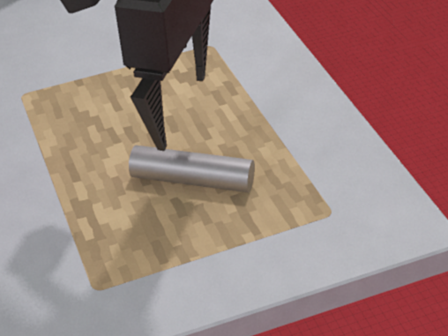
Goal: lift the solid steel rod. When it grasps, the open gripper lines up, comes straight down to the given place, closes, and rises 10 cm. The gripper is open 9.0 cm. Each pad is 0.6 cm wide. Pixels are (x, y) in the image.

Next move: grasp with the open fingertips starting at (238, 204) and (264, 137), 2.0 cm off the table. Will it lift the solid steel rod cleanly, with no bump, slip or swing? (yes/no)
no
